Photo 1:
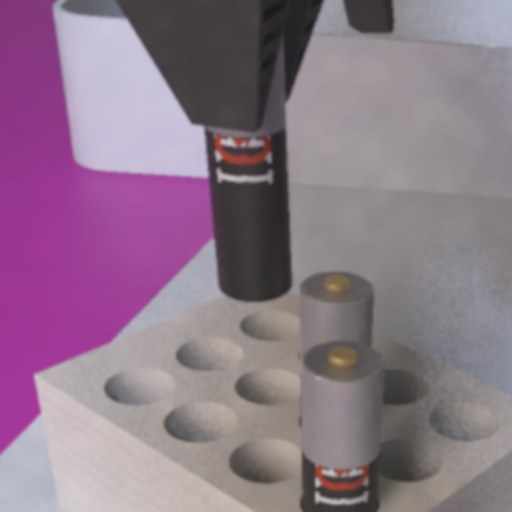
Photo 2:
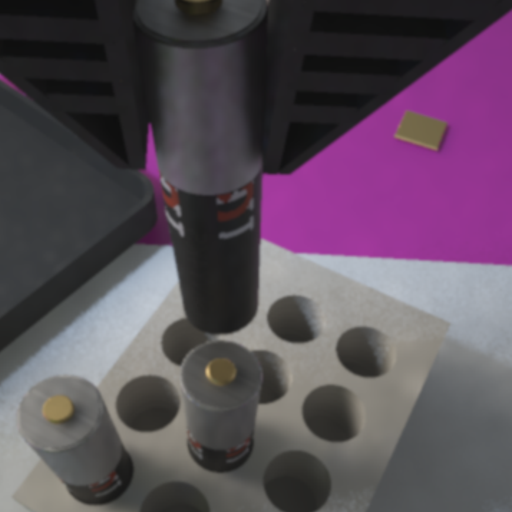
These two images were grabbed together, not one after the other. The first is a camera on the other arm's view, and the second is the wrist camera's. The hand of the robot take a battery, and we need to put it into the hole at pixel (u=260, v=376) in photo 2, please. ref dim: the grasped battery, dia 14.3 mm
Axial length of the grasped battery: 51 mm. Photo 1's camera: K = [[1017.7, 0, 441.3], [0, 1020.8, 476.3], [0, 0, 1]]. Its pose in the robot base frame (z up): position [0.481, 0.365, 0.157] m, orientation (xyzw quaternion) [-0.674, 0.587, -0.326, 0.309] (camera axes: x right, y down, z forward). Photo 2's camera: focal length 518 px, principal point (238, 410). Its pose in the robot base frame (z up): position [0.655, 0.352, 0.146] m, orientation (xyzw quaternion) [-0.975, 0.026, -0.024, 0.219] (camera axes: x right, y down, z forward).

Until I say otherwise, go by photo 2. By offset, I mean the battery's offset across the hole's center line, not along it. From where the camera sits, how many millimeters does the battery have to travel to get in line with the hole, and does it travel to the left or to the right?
9.6 mm, to the right
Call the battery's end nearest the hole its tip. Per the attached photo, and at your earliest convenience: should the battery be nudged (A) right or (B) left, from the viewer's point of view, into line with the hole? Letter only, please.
A
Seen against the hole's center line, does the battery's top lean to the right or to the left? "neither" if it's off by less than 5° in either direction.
neither
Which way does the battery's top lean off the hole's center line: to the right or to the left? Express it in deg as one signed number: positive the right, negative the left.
-3
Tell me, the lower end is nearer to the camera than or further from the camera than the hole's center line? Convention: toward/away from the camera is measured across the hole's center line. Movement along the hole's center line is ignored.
Nearer
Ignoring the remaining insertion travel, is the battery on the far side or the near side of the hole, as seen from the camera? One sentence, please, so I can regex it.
It is on the near side.
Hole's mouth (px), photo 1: (269, 386)
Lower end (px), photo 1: (255, 285)
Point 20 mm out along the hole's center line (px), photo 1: (267, 304)
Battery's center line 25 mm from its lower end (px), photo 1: (247, 161)
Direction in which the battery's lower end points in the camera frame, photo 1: [-0.06, 0.77, 0.63]
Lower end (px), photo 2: (220, 305)
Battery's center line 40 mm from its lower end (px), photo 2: (206, 98)
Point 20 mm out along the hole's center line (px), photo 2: (267, 329)
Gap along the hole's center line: 29.0 mm
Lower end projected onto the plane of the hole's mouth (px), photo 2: (220, 378)
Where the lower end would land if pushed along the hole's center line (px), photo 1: (260, 410)
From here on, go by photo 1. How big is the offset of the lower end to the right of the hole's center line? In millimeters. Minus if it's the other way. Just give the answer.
-2.2
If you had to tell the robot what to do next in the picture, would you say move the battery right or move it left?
I'd say move it right.
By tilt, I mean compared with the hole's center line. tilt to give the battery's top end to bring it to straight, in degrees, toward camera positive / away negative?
-3°
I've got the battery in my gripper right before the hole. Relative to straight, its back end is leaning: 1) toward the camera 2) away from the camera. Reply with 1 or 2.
1
